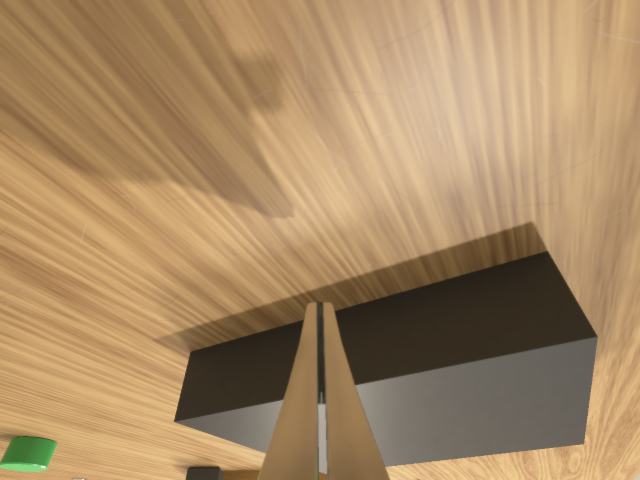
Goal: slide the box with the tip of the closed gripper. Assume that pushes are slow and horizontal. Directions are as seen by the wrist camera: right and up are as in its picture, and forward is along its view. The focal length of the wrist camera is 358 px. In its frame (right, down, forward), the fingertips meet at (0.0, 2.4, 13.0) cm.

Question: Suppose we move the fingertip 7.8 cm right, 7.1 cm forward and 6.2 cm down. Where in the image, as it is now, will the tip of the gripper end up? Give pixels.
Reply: (459, 393)

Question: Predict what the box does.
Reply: It slides, and turns clockwise by about 20° (seen from above).

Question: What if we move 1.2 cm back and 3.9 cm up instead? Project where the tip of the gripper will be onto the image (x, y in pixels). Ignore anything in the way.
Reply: (319, 196)

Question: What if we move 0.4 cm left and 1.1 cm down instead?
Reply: (309, 336)

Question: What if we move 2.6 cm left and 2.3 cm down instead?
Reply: (248, 368)

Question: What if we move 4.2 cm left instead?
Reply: (205, 306)

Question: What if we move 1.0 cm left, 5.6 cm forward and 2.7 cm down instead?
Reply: (301, 338)

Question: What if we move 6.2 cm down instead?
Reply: (319, 475)

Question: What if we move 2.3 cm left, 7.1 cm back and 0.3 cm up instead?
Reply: (180, 368)
